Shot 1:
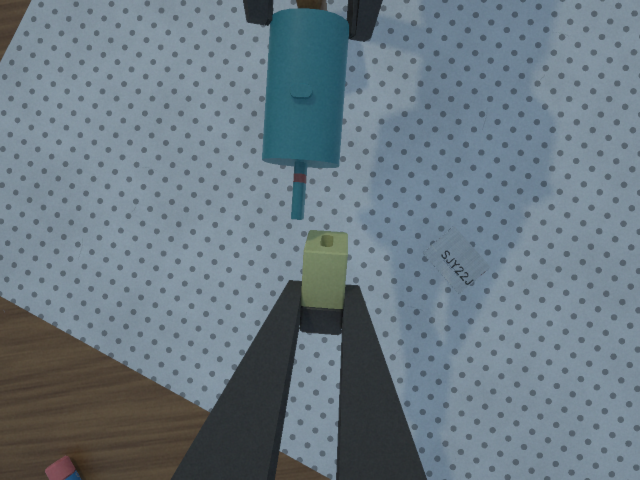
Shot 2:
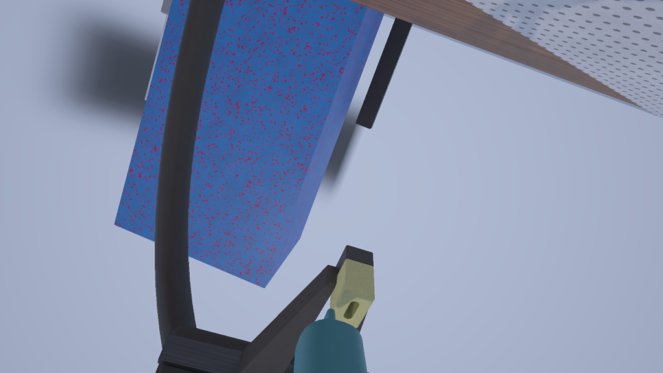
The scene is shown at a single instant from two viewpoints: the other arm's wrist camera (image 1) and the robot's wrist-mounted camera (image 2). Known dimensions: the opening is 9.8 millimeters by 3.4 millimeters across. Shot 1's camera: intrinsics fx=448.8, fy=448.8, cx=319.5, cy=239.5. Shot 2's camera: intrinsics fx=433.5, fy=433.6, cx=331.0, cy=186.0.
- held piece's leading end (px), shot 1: (297, 219)
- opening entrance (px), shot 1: (327, 240)
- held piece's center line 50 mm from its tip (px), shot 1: (310, 25)
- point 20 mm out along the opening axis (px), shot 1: (332, 167)
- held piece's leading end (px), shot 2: (327, 318)
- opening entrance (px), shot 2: (351, 310)
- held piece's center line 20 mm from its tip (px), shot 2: (329, 360)
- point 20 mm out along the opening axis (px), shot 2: (350, 360)
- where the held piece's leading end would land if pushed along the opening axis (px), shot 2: (328, 305)
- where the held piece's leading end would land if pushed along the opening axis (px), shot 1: (296, 239)
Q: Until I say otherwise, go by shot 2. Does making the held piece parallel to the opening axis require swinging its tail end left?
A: yes
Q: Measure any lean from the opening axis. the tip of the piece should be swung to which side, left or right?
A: right
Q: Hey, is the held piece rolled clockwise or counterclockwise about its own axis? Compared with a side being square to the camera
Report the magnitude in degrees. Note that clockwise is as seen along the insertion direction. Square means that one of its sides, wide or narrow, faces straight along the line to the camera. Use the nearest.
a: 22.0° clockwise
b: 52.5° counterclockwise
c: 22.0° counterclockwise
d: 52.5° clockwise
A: a
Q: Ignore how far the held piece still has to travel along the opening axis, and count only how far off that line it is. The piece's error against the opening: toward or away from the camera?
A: Toward
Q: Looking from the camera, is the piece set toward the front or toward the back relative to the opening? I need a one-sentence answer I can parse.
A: It is set toward the front.
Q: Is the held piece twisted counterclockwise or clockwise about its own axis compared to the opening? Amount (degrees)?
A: clockwise, 0.7°
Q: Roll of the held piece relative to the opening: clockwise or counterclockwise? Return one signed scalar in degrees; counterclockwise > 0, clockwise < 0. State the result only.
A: -0.7
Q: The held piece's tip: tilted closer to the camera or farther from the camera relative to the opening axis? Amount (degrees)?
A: farther, 14.3°
